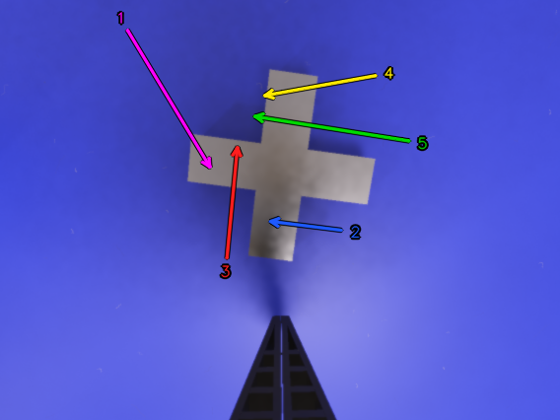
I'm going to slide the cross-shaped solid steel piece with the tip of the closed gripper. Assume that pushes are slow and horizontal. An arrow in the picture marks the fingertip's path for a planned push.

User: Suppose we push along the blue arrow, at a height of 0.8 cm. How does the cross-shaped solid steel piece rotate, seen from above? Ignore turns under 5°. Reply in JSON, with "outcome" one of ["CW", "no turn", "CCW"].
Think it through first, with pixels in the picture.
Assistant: The push goes from [341, 230] to [270, 221].
In the picture, it goes mostly left.
The center of mass is at [281, 169].
The push's line passes below the center of mass.
Pushing left, below the center of mass, turns it clockwise.
Answer: {"outcome": "CW"}
